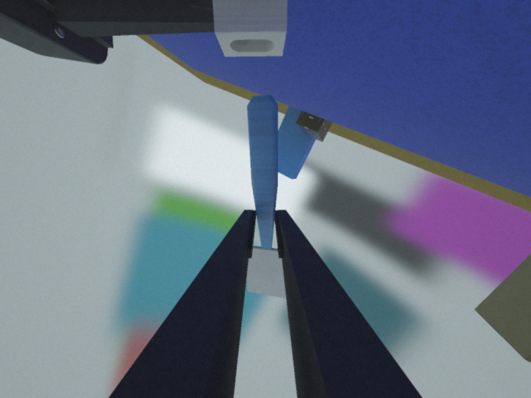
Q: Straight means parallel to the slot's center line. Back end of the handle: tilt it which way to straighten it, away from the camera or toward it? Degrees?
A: Toward the camera, 6°
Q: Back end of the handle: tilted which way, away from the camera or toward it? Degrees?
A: Away from the camera, 6°
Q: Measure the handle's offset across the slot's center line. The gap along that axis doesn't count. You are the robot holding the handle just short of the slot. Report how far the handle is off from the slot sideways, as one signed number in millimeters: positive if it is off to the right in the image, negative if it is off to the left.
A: +3.9 mm
